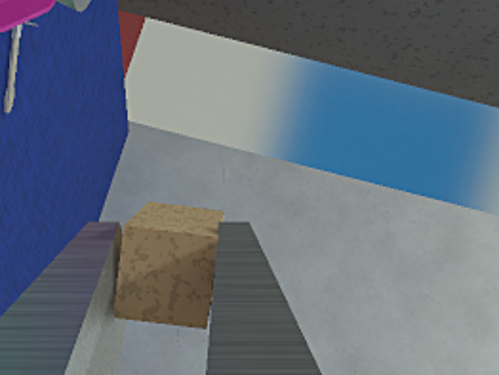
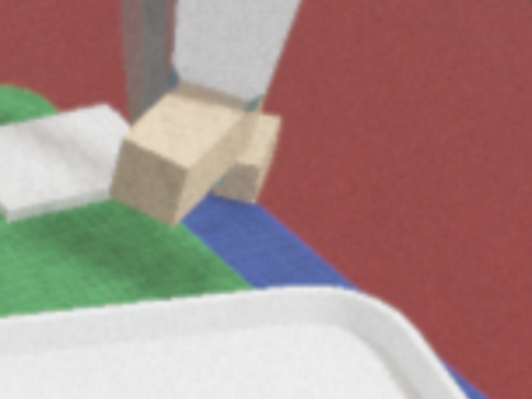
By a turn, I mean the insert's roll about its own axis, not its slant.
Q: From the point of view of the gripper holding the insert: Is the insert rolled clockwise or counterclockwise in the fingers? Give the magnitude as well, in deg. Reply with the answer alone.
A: clockwise, 7°
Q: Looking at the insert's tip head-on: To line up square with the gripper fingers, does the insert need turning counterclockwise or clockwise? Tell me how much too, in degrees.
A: clockwise, 7°
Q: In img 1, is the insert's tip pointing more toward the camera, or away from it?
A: away
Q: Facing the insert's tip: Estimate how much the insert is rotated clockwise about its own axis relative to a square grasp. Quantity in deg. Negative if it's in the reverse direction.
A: -7
